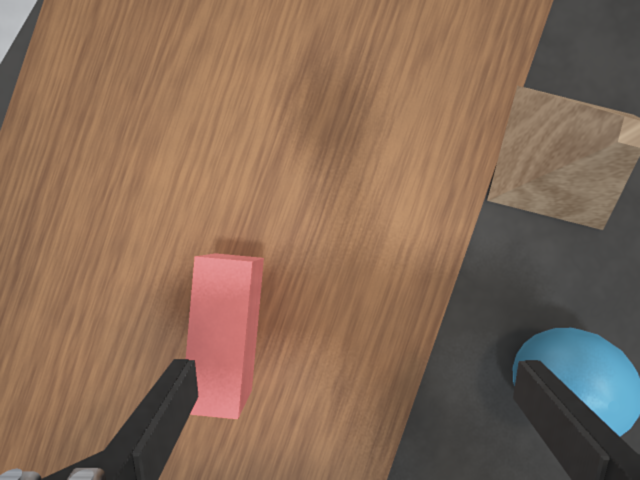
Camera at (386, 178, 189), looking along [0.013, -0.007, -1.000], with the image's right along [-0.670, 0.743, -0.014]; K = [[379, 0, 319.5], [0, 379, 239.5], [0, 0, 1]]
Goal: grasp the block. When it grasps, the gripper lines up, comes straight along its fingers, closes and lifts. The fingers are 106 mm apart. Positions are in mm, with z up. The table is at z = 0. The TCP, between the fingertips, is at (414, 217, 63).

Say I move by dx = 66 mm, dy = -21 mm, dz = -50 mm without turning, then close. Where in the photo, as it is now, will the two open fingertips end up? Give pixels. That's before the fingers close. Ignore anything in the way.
(107, 412) and (332, 413)

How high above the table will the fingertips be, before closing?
13 mm

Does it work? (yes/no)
no
